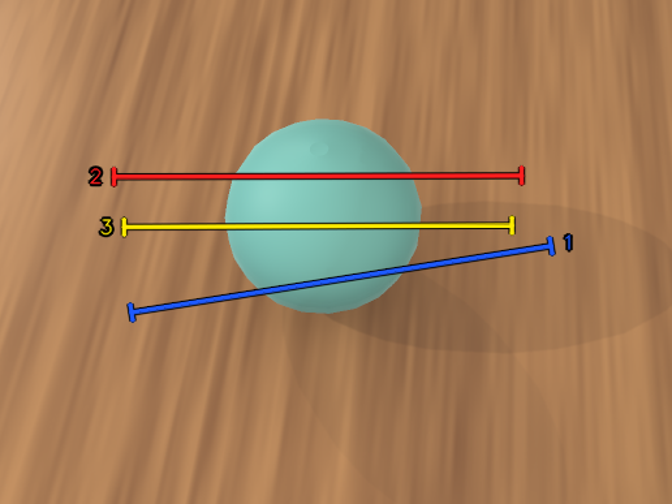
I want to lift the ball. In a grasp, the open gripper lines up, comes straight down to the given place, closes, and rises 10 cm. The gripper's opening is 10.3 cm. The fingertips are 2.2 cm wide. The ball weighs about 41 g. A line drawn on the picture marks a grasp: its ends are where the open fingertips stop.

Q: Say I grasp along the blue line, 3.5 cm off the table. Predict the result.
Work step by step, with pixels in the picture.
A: Open fingertips: (131, 312) and (551, 245)
Way in: clear.
The fingers overlap it by 0.8 cm from their tips.
They meet a corner or a slope.
That's too steep for friction to hold.
Answer: It slips out as the fingers close.
